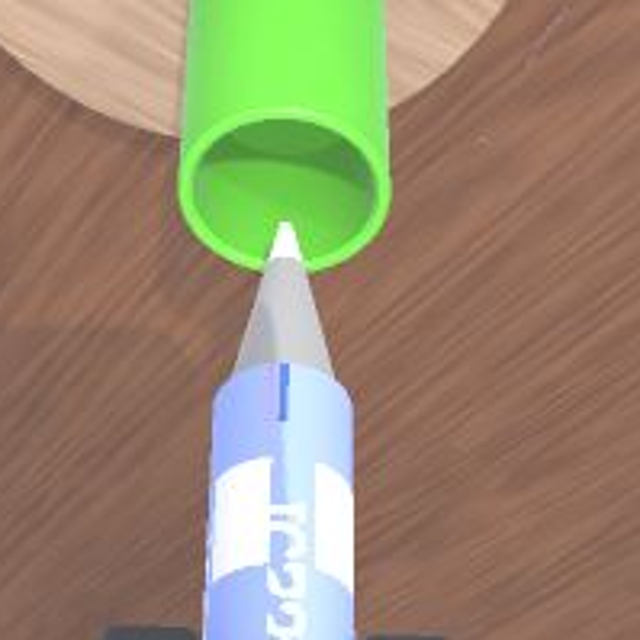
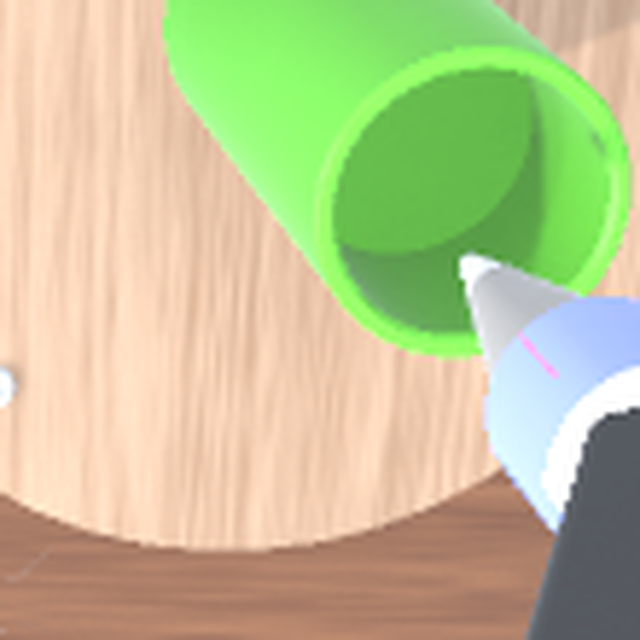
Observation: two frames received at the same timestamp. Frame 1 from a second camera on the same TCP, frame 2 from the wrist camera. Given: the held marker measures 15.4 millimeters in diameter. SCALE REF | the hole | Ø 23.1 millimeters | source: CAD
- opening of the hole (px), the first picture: [284, 197]
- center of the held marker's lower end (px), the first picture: [286, 226]
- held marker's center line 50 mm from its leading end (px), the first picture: [280, 572]
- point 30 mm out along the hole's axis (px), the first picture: [281, 382]
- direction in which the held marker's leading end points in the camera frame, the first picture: [-0.01, -0.88, 0.48]
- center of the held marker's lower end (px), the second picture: [470, 262]
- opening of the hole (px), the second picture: [478, 205]
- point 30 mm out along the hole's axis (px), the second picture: [603, 337]
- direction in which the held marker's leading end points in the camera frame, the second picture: [-0.47, -0.29, 0.83]
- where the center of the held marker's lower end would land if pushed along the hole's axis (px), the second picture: [437, 226]
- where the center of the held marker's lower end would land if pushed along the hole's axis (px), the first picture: [286, 174]

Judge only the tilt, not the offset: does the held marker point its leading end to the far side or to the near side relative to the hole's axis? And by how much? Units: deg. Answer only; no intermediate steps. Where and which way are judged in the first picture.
0 deg

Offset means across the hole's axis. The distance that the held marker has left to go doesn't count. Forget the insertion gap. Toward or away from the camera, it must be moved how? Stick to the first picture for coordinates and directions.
Away from the camera

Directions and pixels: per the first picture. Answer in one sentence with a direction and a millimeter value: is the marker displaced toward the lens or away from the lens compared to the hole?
It is displaced 3.7 mm toward the lens.
